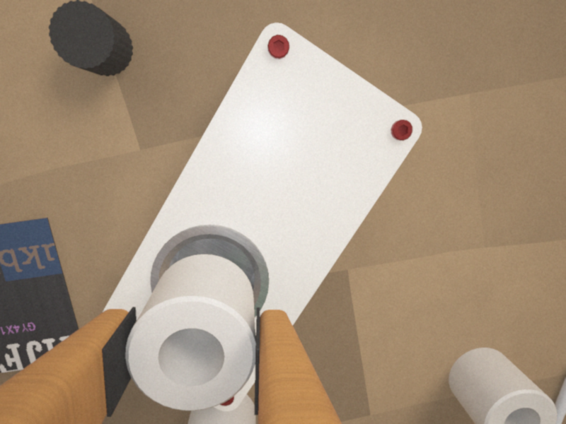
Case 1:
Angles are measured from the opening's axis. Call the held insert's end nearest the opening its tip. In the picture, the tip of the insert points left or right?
left

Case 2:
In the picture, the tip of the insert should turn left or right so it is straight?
right
